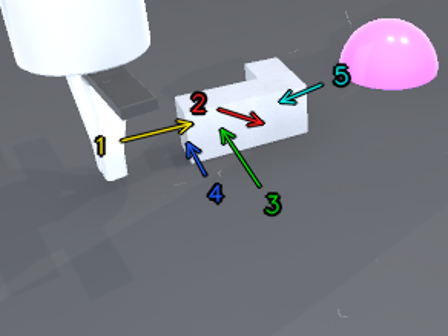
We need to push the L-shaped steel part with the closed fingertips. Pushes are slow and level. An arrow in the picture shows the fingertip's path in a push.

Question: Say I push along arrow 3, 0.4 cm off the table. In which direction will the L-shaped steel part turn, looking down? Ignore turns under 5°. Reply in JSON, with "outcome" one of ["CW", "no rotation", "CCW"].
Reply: {"outcome": "CW"}
